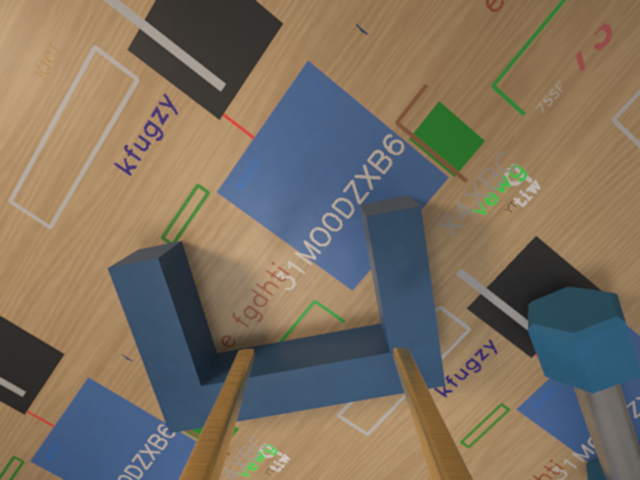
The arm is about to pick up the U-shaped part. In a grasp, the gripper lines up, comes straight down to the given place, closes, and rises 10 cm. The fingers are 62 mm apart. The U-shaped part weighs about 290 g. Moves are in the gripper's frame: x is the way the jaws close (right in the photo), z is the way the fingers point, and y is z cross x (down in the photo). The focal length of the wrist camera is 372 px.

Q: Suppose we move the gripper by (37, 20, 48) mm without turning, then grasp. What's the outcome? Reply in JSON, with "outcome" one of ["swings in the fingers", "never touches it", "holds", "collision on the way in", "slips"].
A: {"outcome": "holds"}

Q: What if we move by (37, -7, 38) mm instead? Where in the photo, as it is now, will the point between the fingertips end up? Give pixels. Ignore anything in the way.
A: (390, 302)

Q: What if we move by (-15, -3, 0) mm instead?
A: (290, 347)
